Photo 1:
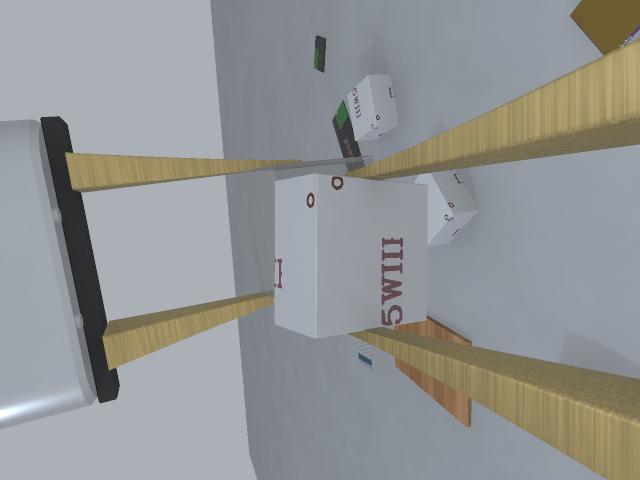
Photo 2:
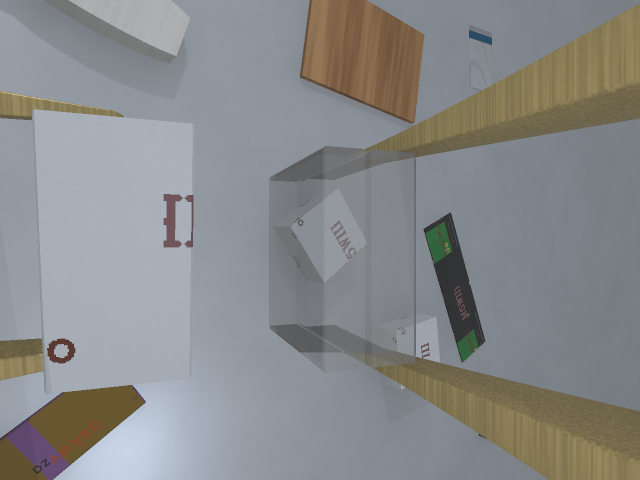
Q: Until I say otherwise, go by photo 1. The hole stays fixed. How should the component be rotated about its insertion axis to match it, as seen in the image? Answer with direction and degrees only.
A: counterclockwise 10 degrees
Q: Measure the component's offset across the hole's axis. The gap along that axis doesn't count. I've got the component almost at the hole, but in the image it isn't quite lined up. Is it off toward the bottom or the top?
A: bottom
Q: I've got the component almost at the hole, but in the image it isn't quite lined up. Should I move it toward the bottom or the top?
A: top
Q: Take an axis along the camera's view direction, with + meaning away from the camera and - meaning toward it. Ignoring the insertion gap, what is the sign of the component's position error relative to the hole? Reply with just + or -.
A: -
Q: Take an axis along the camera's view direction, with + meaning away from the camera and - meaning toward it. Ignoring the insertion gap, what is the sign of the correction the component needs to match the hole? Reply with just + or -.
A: +
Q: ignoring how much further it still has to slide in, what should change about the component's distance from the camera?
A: make it farther
